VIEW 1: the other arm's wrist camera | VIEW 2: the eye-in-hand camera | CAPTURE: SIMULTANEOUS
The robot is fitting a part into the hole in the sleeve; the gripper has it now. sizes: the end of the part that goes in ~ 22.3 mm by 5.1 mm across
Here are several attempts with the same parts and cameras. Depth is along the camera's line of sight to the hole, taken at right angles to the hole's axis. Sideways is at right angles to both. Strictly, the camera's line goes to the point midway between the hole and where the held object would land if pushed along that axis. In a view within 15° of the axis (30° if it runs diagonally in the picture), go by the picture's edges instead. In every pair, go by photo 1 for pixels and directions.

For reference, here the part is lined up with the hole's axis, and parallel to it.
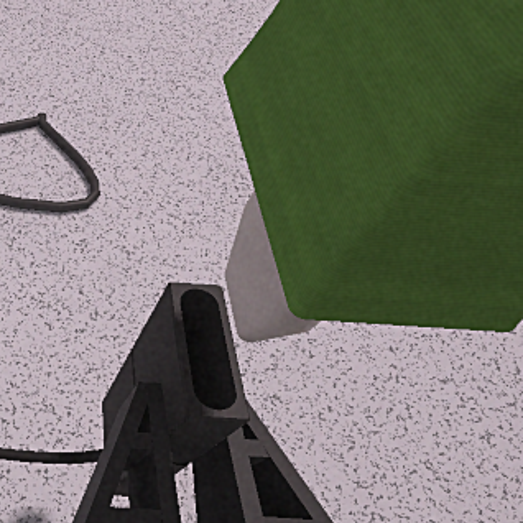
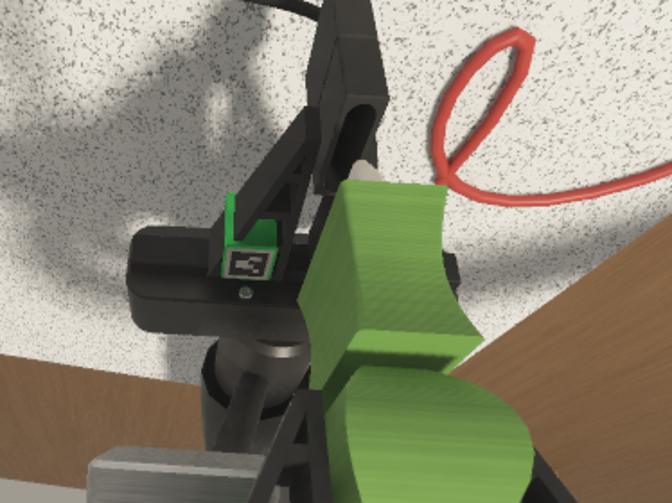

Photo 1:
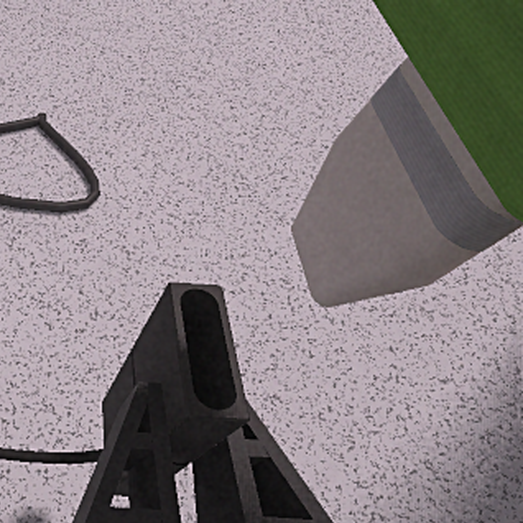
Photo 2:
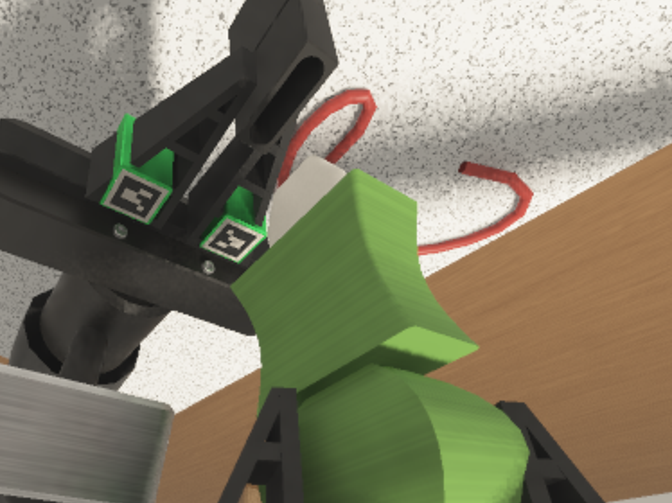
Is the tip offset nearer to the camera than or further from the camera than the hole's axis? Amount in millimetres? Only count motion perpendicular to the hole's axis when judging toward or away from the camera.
0 mm

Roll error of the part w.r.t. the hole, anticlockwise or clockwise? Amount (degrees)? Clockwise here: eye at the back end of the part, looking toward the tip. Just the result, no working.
Clockwise, 2 degrees

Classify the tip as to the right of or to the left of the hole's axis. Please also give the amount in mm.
Right, 3 mm

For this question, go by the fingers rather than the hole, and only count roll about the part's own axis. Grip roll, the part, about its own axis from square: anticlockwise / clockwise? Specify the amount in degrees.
Clockwise, 31 degrees
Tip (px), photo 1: x=312, y=263
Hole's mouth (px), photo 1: x=206, y=345
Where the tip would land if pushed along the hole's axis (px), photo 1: x=223, y=357
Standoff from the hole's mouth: 22 mm
